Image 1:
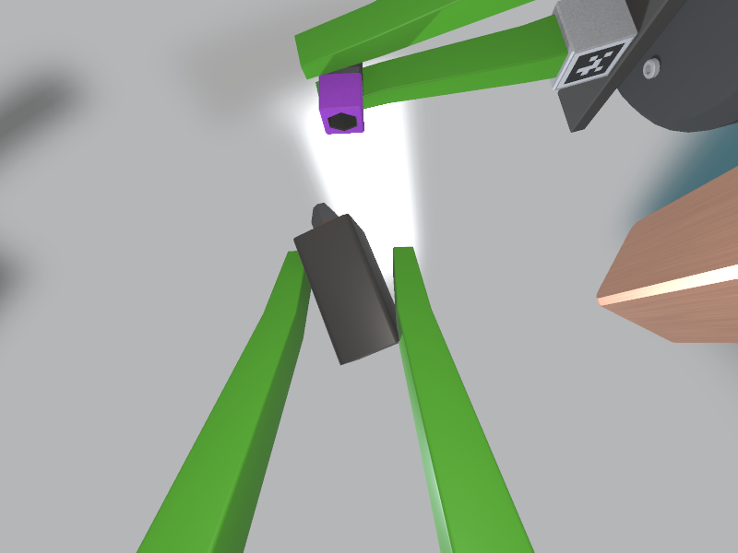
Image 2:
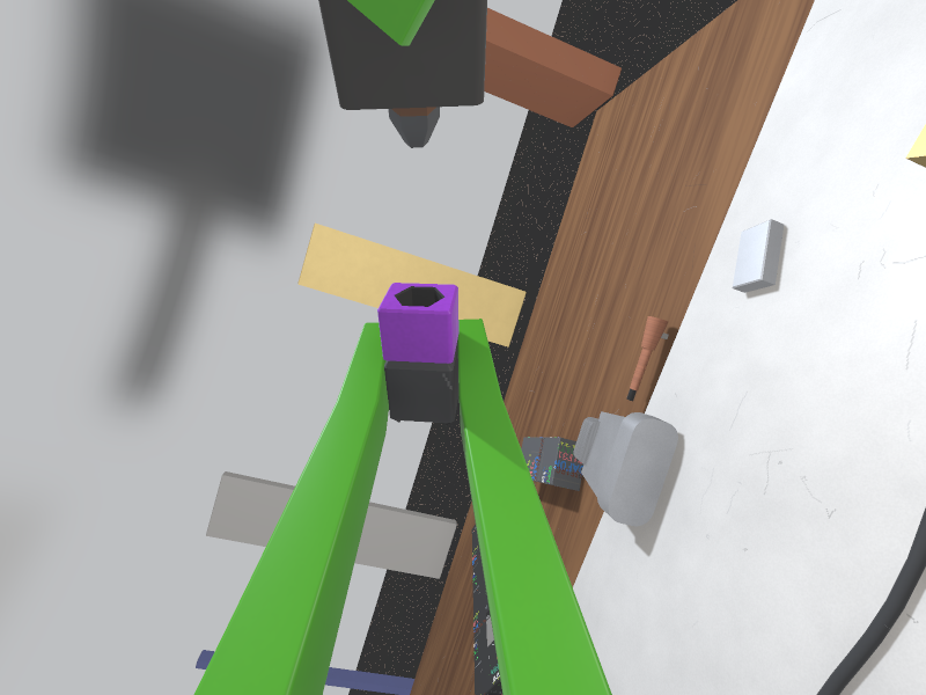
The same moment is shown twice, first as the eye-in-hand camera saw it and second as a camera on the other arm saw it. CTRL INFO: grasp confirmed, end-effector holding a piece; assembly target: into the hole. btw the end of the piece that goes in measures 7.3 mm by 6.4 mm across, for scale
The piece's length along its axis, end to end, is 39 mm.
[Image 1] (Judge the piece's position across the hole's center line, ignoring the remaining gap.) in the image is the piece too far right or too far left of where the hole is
too far left

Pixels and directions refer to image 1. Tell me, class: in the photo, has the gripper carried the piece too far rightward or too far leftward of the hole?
It has carried it too far leftward.

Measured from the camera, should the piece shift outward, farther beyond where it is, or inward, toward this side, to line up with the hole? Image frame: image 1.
Inward

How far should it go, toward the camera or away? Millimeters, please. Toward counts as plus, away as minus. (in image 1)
+1.0 mm

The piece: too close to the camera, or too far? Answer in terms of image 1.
Too far

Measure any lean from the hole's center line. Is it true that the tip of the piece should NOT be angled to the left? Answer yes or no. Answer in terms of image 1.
yes

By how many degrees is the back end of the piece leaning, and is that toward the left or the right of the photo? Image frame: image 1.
20°, toward the right.

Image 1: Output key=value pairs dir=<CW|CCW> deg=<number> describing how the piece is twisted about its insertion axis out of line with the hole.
dir=CCW deg=10

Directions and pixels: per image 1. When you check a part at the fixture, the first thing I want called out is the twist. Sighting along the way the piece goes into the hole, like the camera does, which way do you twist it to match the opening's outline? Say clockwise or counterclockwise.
clockwise

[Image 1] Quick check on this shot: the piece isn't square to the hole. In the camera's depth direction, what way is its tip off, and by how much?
Away from the camera, 5°
